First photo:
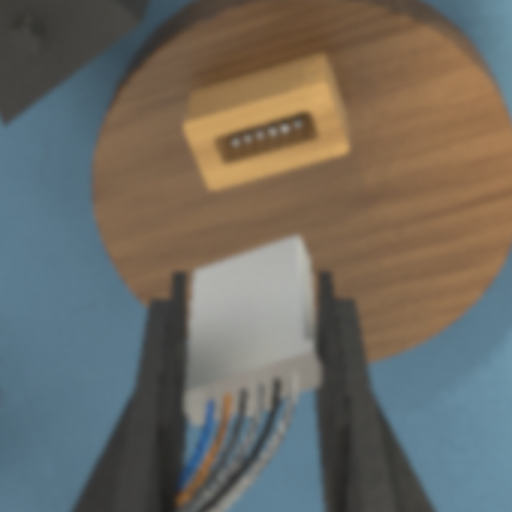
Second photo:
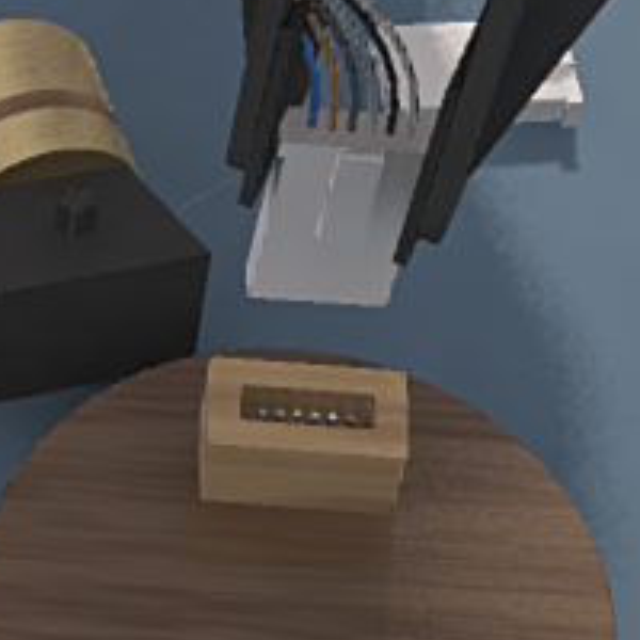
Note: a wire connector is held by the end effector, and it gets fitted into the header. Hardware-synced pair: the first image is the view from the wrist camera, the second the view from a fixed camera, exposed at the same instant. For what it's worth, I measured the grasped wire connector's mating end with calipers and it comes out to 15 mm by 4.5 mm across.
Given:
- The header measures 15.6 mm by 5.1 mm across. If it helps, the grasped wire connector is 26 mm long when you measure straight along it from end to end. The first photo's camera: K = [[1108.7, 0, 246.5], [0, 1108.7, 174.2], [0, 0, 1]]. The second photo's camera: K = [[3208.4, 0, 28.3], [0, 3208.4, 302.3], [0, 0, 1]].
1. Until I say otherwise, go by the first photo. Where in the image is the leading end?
(251, 265)
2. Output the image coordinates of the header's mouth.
(266, 138)
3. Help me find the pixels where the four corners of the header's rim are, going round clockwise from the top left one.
(212, 137), (309, 109), (320, 138), (223, 165)
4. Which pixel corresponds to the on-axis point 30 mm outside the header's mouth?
(258, 245)
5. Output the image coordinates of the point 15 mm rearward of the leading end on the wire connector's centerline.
(252, 332)
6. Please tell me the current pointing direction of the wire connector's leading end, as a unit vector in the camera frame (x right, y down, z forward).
[0.00, -0.47, 0.88]
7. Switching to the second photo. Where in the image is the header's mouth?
(308, 407)
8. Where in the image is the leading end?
(315, 287)
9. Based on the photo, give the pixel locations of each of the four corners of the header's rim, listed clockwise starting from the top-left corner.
(240, 384), (375, 394), (376, 430), (239, 419)
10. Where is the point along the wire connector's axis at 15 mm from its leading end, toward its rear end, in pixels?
(341, 197)
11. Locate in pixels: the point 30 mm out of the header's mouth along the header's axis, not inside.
(342, 240)
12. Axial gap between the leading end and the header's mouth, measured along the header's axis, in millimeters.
27.2 mm
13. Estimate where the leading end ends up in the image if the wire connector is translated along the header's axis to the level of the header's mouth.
(285, 436)
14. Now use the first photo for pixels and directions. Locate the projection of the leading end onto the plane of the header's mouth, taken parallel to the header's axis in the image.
(259, 166)
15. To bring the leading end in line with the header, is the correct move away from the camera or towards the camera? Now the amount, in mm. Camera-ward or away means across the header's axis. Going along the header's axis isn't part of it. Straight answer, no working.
5.1 mm towards
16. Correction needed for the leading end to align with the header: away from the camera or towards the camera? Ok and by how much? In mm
5.1 mm towards
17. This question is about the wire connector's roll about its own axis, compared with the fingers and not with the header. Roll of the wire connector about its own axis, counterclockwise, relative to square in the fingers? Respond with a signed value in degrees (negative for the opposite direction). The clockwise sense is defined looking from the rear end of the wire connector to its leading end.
22.3
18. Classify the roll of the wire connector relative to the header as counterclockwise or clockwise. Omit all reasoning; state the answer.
Counterclockwise
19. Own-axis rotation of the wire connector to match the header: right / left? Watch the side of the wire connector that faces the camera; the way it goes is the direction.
Right
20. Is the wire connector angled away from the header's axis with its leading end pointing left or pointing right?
Left
